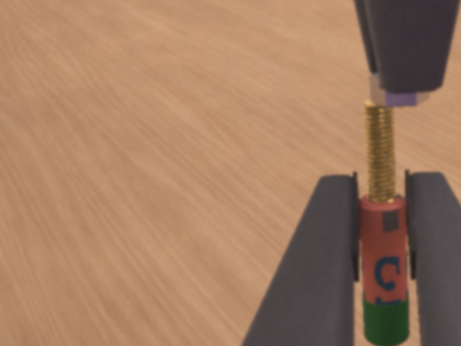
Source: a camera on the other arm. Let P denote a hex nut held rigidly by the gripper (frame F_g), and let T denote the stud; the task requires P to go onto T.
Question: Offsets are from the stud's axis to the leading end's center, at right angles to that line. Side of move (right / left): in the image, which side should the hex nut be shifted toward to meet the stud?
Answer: Left
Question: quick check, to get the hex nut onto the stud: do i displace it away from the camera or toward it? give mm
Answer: away from the camera, 2.1 mm
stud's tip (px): [378, 101]
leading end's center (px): [400, 101]
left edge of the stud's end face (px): [363, 102]
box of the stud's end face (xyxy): [363, 98, 393, 104]
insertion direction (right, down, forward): [0.04, 0.97, 0.24]
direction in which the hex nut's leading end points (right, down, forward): [0.06, 0.96, 0.28]
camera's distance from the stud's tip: 10.4 cm
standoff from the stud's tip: 0.4 mm
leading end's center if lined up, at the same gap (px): [378, 99]
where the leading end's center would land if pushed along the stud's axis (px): [400, 103]
